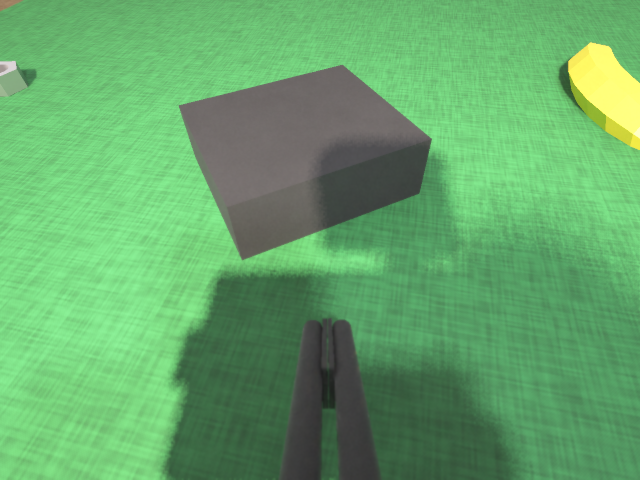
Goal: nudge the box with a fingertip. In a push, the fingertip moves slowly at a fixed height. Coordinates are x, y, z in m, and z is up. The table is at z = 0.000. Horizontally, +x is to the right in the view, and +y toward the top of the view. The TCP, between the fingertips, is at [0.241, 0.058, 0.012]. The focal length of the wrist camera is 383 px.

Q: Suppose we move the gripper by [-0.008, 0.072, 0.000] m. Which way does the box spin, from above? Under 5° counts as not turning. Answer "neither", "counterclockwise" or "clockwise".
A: neither

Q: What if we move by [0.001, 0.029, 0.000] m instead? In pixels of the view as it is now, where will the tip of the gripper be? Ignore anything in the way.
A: [327, 265]

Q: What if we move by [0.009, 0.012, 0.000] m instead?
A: [352, 302]
